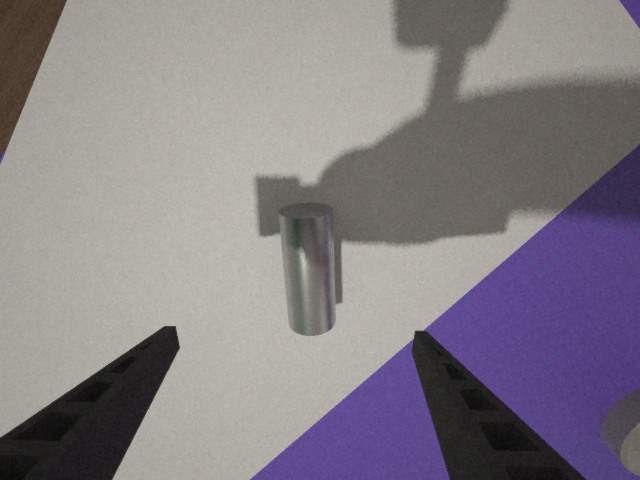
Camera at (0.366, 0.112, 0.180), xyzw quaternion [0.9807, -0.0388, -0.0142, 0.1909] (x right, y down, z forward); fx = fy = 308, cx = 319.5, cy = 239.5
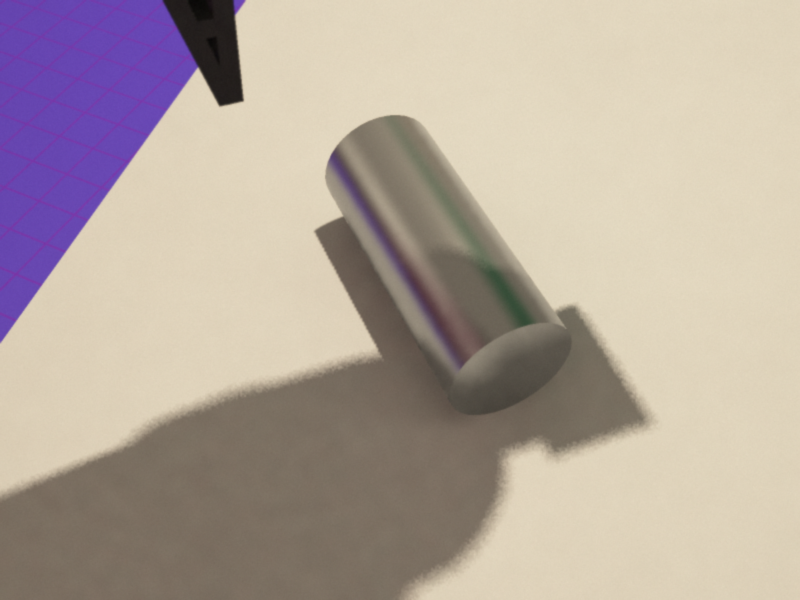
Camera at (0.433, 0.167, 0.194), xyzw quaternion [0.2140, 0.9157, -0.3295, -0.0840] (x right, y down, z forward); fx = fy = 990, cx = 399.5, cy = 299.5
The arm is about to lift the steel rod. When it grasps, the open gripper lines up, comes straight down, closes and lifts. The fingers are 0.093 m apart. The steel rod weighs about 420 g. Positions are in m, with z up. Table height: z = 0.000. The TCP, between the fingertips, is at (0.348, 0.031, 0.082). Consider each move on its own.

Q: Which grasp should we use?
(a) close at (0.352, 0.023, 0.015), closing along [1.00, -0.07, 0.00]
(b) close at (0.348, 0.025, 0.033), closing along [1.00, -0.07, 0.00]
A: (a)

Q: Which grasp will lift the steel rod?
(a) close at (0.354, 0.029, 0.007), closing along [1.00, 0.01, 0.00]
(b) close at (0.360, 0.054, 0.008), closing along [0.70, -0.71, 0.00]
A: (a)

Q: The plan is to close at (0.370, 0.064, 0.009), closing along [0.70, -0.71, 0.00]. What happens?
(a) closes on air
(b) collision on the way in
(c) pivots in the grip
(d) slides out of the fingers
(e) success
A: d
